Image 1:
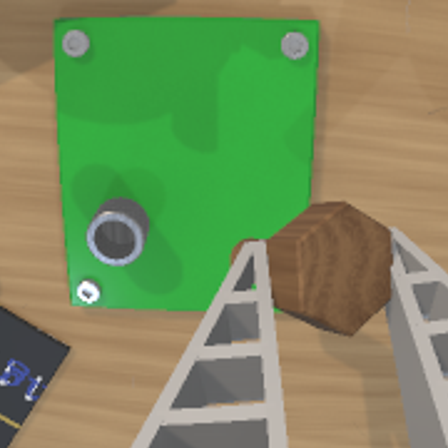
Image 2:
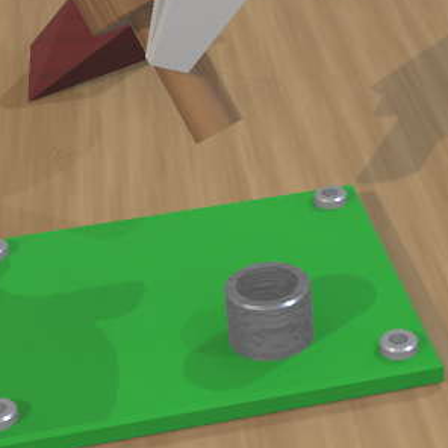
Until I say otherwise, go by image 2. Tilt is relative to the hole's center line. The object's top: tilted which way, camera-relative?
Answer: Away from the camera.
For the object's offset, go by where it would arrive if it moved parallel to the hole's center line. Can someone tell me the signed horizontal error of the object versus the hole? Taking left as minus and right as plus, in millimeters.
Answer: -5.4 mm
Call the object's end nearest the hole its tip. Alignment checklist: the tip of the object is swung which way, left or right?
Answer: right
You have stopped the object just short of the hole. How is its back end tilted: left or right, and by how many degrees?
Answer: Left, 24°
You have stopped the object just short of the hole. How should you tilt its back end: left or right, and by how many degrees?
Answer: Right, 24°
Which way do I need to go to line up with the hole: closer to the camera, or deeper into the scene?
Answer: Closer to the camera.
